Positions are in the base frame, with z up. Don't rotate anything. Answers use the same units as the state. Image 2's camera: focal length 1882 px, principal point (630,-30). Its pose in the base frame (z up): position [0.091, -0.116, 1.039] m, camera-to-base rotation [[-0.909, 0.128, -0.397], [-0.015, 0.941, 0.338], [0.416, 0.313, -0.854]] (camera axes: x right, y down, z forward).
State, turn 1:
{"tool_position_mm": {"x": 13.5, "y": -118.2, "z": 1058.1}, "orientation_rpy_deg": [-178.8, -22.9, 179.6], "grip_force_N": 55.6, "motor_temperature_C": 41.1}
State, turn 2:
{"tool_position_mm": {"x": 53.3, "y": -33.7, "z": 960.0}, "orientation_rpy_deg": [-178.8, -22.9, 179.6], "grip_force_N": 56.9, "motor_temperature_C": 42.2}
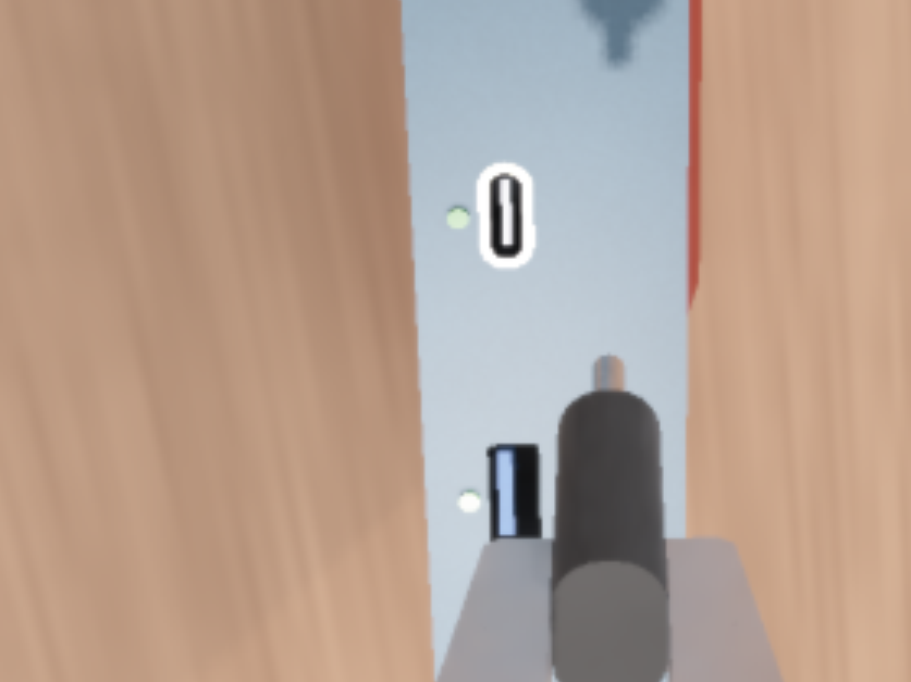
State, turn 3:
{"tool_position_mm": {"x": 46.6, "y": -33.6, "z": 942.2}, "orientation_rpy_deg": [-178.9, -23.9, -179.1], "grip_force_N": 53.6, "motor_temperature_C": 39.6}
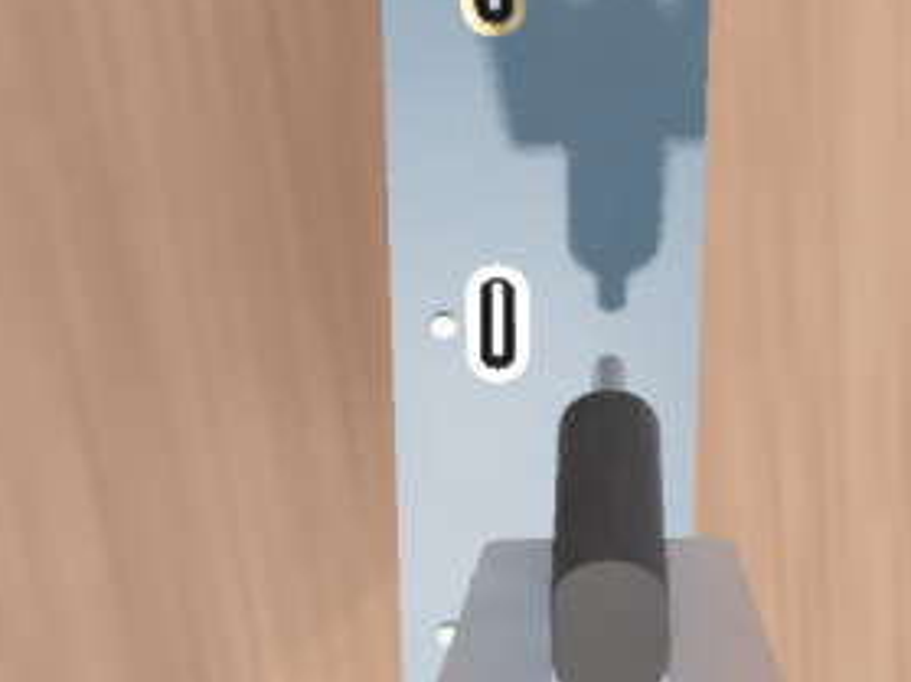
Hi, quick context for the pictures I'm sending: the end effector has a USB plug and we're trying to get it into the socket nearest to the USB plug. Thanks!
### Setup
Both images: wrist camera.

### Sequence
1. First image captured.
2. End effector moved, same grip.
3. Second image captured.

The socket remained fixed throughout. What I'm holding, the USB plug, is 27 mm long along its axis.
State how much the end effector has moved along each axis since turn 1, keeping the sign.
{"x": 33.1, "y": 84.6, "z": -115.9}
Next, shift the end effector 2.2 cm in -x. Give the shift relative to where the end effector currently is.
{"x": -22.0, "y": 0.0, "z": 0.0}
